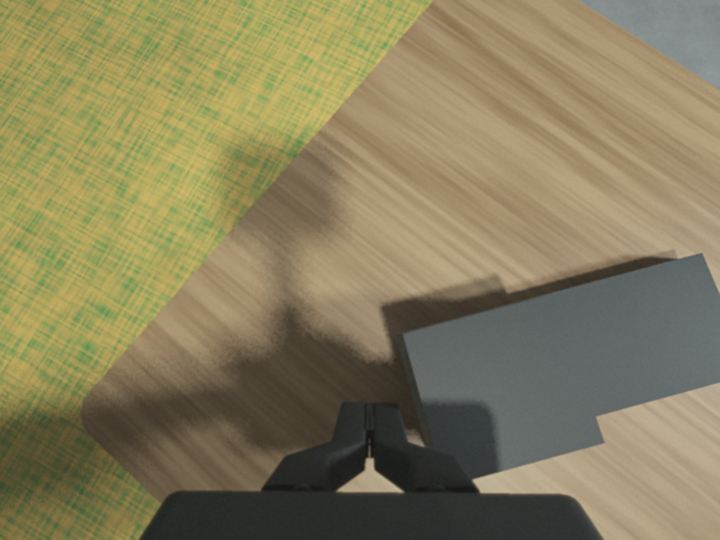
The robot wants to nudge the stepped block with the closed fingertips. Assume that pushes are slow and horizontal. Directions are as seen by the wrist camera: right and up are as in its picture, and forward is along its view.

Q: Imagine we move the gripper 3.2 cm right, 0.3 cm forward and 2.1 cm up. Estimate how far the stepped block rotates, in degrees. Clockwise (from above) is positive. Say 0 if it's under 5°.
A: 9

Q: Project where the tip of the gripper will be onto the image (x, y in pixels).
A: (450, 359)
